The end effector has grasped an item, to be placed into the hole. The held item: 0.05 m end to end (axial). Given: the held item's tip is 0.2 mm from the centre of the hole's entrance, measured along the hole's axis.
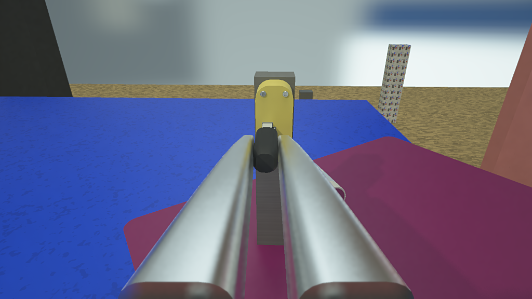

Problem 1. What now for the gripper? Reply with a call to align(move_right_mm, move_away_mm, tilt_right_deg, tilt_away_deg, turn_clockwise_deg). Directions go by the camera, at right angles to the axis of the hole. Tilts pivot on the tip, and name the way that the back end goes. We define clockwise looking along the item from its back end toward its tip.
align(0.0, -0.1, 0, 0, 0)
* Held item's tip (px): [267, 130]
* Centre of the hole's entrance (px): [267, 130]
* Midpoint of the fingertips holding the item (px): [266, 145]
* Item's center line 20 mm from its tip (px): [266, 142]
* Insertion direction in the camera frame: [0.03, -0.42, 0.91]
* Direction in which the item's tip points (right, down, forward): [0.03, -0.42, 0.91]
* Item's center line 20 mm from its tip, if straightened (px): [266, 142]
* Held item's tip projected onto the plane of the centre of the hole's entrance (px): [267, 130]
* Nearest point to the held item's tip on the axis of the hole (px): [267, 130]
